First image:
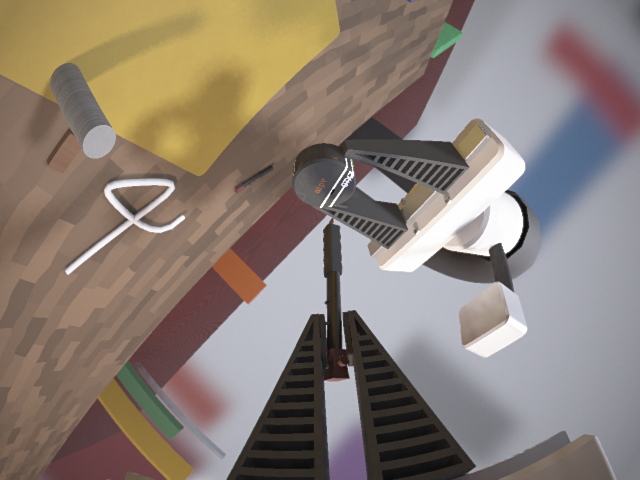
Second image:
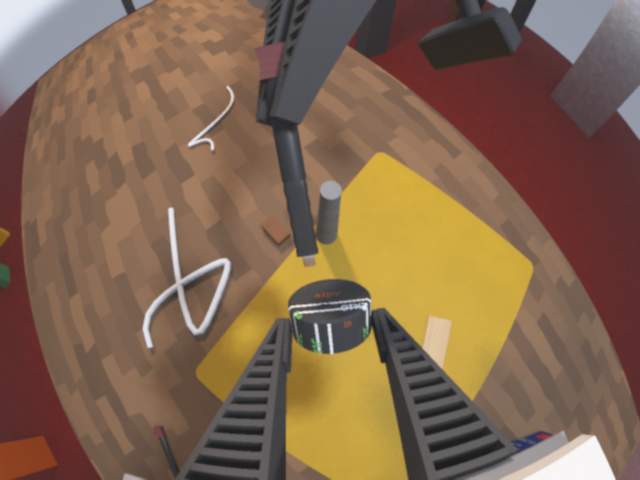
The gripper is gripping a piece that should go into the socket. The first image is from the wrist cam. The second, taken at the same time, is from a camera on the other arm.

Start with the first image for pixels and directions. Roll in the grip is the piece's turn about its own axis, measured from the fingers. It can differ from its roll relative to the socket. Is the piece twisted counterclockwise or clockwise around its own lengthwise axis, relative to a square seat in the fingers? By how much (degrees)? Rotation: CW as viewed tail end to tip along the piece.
Hard to tell from this view: somewhere between 34.0° clockwise and 5.0° clockwise. I'd look again from closer, or from another side.

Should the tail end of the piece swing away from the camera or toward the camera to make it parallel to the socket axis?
Toward

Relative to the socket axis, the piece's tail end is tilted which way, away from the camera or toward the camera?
Away

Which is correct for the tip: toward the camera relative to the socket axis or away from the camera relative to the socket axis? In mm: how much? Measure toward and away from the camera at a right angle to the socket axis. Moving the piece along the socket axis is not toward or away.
Away, 4 mm

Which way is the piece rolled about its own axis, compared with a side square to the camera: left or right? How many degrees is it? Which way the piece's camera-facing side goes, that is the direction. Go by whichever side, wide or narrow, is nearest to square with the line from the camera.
Hard to tell from this view: probably between 3.0° left and 36.0° right. I'd look again from closer, or from another side.

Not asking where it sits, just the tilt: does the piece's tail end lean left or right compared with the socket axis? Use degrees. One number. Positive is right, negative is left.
-0.9

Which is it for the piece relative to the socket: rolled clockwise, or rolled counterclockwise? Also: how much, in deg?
Can't tell exactly from this view: probably between 3.0° clockwise and 26.0° counterclockwise. A closer look or another angle would help.

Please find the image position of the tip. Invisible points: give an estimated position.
(331, 220)

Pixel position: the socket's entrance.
(332, 191)

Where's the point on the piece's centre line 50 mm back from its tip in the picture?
(334, 313)

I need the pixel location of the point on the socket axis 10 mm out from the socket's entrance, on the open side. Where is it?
(333, 204)

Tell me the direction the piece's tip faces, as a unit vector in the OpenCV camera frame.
[0.00, -0.82, 0.57]

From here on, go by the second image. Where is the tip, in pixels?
(310, 266)

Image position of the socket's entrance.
(325, 304)

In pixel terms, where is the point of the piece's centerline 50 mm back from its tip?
(284, 126)

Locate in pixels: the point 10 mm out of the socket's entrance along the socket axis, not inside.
(322, 282)

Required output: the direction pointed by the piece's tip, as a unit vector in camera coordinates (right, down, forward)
[0.16, 0.93, 0.34]

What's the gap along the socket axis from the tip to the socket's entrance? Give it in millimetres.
18 mm

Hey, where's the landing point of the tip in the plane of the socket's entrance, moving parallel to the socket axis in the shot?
(315, 306)

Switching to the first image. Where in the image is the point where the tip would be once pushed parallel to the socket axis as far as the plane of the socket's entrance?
(330, 196)

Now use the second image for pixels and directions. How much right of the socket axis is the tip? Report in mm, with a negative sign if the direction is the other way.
-4
